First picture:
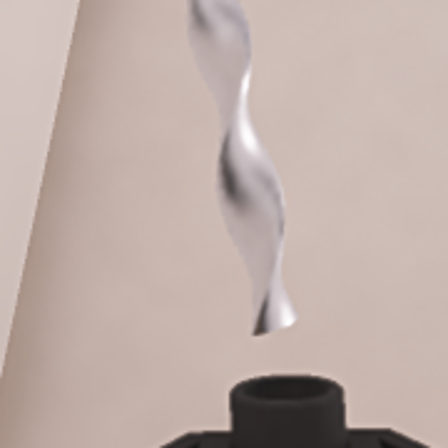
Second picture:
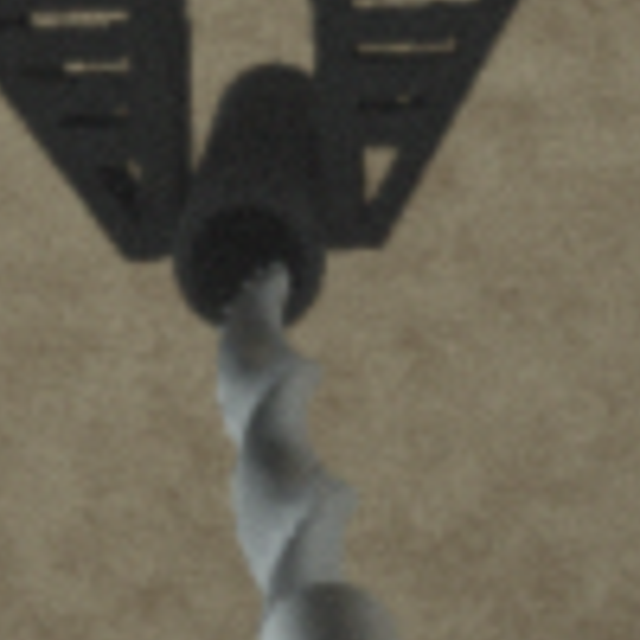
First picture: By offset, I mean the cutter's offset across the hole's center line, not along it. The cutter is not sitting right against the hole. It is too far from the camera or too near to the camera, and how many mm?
Too far from the camera, by 1.2 mm.

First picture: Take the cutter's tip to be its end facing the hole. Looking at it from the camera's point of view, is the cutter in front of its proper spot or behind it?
behind

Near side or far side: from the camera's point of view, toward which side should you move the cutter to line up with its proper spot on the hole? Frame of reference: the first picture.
Near side

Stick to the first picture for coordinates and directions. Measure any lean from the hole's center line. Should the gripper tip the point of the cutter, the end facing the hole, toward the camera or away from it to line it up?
Toward the camera

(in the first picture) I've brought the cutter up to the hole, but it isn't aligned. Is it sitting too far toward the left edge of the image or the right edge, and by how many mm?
The left edge, 1.0 mm

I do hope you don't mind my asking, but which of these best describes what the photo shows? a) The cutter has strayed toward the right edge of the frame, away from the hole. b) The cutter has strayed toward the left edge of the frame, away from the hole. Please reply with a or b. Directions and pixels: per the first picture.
b

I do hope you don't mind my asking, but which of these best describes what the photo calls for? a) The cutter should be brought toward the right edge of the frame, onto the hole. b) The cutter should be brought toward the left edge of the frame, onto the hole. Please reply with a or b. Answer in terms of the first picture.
a

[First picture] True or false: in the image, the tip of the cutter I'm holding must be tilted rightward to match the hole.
False

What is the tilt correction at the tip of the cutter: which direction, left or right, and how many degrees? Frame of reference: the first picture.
Left, 9°
